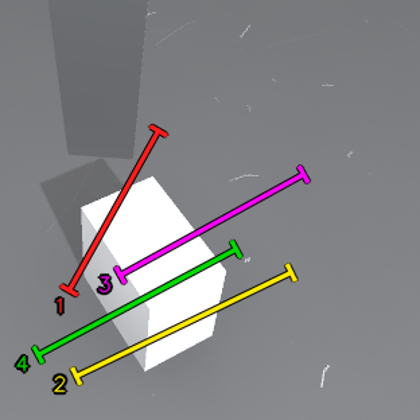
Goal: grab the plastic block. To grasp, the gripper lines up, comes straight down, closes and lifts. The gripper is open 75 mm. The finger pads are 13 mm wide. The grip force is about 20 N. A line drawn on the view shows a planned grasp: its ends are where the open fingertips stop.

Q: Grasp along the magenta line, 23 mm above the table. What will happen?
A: A finger hits the plastic block on the way in.
